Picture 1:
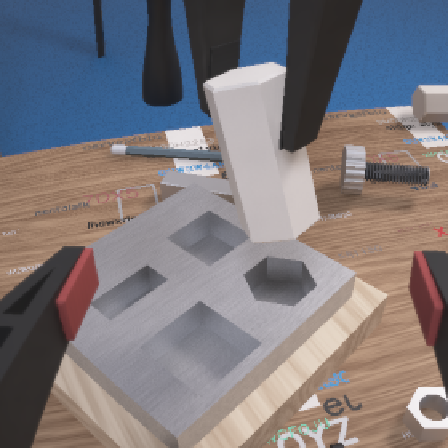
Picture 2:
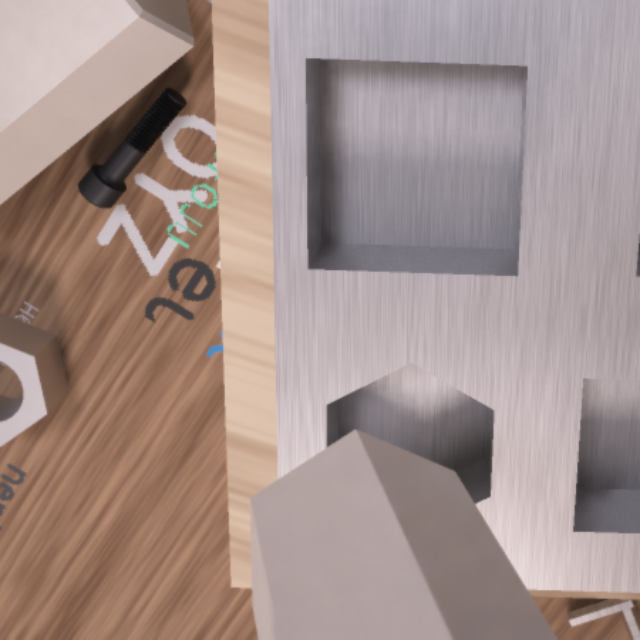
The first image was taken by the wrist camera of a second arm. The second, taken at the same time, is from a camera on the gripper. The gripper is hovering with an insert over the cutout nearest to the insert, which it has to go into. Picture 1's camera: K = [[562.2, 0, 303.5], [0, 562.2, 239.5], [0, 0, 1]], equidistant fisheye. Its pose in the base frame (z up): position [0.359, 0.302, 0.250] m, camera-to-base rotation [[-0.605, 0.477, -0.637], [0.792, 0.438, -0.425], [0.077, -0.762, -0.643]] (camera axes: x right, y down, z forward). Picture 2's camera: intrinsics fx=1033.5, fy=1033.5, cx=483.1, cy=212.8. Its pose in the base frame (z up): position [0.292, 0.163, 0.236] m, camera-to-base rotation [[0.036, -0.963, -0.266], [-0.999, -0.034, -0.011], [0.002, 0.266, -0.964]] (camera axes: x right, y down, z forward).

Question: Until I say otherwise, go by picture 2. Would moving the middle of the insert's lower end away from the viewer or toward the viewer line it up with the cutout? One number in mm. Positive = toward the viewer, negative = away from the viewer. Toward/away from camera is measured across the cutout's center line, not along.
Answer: -10.0

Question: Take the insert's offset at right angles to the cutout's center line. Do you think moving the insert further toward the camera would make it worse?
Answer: Yes

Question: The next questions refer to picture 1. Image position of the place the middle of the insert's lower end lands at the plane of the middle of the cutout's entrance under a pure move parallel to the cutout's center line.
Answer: (275, 296)

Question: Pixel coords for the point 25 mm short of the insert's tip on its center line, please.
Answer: (268, 175)

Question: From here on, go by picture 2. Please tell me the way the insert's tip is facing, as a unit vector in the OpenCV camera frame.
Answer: [-0.31, -0.24, 0.92]

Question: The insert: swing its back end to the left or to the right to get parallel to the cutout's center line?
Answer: Left

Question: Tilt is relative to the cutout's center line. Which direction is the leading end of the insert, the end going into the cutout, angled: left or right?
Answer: left

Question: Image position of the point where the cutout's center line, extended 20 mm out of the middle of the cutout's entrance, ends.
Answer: (402, 502)

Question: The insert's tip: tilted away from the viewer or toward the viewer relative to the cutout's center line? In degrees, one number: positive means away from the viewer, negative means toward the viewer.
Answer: 4

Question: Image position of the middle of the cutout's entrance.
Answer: (409, 451)

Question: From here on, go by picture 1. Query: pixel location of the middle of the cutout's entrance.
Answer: (280, 280)

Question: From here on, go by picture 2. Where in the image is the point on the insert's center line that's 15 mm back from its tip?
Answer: (373, 586)

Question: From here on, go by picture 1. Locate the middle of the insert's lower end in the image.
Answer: (280, 224)

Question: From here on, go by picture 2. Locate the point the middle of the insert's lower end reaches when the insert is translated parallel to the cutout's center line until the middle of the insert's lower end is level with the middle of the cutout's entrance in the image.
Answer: (381, 402)

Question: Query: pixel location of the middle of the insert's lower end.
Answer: (354, 533)

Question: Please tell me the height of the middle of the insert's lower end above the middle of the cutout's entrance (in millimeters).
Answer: 47.9

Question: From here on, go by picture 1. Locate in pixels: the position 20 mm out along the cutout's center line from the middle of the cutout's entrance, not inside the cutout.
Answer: (282, 252)

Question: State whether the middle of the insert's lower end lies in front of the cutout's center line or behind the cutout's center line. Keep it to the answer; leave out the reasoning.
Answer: In front

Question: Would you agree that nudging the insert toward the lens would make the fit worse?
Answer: Yes

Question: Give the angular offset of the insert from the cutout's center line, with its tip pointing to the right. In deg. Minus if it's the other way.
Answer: 15

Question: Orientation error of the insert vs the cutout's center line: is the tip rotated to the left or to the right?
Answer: Right

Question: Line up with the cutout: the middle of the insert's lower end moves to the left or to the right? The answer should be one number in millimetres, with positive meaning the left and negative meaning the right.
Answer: -1.7
